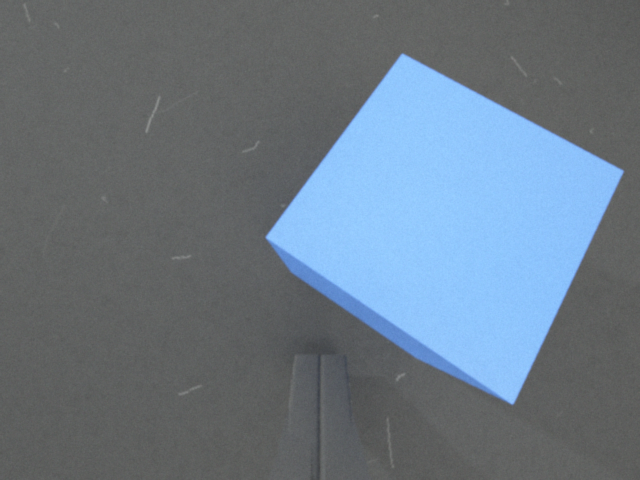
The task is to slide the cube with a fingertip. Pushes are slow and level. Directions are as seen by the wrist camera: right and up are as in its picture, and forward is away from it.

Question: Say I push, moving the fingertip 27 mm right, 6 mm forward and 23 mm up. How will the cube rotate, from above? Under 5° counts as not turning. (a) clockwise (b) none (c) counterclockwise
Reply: c

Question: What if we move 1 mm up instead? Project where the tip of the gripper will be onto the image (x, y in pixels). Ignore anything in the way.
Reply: (320, 364)
